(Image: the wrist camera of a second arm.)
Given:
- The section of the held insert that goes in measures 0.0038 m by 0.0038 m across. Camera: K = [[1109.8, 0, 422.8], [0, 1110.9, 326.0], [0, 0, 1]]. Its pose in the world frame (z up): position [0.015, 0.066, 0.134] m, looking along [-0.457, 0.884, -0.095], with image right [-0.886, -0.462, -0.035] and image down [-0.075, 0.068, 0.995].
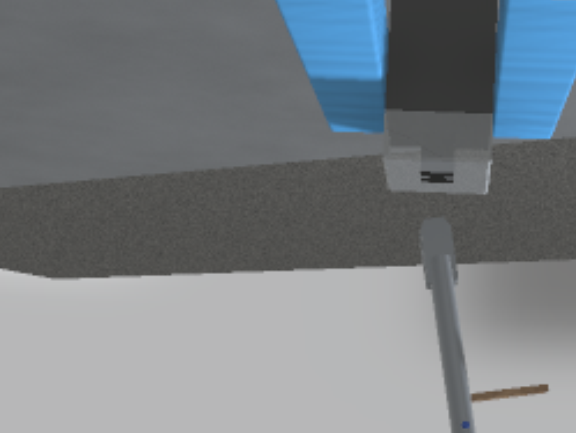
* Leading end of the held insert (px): (433, 220)
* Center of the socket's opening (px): (437, 177)
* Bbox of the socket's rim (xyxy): [420, 171, 453, 183]
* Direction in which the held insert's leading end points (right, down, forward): [-0.13, -0.97, 0.19]
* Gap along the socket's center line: 7.1 mm
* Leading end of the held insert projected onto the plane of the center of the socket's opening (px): (435, 167)
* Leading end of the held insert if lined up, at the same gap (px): (434, 229)
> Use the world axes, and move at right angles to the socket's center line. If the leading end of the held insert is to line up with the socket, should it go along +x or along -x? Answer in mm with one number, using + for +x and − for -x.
-2.2
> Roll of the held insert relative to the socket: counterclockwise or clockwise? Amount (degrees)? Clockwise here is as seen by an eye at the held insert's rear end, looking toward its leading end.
Hard to tell from this view: somewhere between 12° clockwise and 24° counterclockwise. I'd look again from closer, or from another side.
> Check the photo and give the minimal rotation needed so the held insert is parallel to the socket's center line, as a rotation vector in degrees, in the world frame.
[-5, 9, 1]
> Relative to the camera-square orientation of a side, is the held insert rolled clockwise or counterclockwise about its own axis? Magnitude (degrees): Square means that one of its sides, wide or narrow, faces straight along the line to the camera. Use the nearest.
Can't tell exactly from this view: somewhere between 22° clockwise and 14° counterclockwise. I'd look again from closer, or from another side.
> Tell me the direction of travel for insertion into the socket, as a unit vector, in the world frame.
[-0.05, 0.07, -1.00]
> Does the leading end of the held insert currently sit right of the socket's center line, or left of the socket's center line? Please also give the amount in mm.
Left, 0.3 mm
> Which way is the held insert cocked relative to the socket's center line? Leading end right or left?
Left
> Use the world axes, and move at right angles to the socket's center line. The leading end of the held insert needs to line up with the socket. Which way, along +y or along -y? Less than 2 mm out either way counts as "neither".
+y
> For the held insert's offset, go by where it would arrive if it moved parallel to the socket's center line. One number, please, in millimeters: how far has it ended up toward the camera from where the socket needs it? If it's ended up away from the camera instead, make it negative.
+4.2 mm
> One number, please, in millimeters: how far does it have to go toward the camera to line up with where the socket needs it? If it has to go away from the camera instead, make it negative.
-4.2 mm
